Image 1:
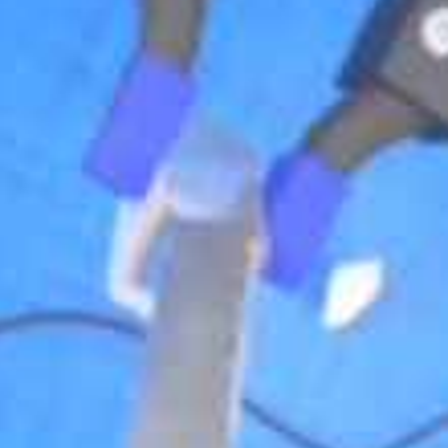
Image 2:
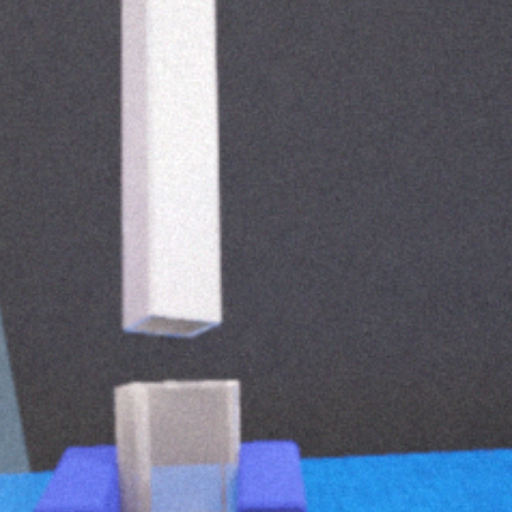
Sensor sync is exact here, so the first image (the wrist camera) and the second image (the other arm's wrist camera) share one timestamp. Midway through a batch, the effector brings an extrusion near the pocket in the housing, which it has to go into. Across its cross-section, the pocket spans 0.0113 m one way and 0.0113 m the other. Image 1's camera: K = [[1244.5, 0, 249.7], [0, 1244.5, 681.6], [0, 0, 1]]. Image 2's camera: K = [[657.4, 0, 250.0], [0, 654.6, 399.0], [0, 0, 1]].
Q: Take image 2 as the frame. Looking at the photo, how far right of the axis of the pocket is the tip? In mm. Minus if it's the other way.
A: -0.9
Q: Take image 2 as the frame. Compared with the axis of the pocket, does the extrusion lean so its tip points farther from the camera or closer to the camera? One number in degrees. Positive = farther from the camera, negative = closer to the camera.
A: -11
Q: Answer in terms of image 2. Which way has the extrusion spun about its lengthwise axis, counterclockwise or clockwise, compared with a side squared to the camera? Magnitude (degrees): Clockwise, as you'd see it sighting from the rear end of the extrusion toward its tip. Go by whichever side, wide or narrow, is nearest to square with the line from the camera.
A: 24° counterclockwise
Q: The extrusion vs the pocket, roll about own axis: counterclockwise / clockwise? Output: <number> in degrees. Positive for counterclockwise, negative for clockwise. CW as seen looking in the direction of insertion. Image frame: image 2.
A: 31
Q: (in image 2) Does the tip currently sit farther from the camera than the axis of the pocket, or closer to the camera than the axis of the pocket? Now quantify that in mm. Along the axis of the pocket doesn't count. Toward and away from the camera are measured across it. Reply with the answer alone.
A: 6.1 mm closer
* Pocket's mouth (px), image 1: (187, 272)
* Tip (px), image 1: (212, 256)
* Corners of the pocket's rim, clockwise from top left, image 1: (169, 212), (246, 257), (203, 329), (128, 287)
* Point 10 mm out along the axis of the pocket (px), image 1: (186, 304)
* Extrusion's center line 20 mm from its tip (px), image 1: (197, 351)
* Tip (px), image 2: (171, 326)
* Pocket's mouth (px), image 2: (180, 384)
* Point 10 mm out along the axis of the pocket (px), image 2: (178, 313)
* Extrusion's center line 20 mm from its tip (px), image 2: (169, 181)
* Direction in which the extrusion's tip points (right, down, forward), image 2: [0.03, 0.99, -0.12]
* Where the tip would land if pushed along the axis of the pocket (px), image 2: (173, 386)
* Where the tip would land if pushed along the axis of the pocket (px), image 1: (212, 232)
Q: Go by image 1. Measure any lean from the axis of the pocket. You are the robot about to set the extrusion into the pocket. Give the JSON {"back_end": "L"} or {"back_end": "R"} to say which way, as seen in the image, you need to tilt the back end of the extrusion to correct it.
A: {"back_end": "R"}
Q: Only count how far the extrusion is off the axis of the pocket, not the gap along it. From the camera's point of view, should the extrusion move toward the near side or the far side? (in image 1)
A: Toward the far side.
